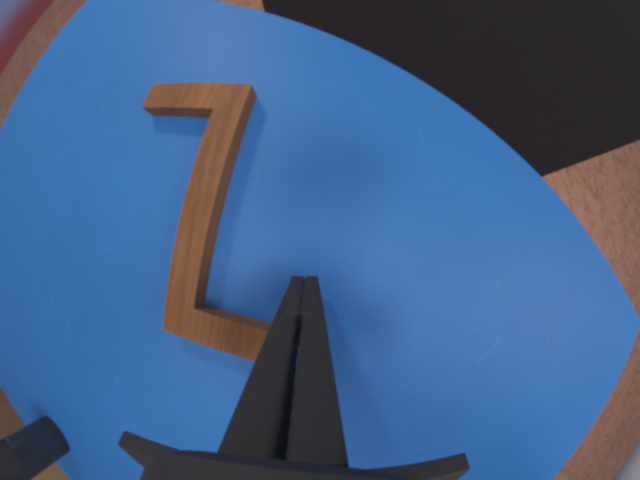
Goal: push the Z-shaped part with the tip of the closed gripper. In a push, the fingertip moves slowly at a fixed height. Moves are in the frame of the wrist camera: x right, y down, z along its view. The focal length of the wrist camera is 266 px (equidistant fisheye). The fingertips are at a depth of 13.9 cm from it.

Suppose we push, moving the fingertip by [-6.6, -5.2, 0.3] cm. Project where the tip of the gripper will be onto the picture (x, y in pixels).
[194, 198]

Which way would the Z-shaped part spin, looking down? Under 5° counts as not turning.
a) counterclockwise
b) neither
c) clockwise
b

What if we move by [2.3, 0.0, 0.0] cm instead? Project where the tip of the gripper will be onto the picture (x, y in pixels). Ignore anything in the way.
[349, 291]
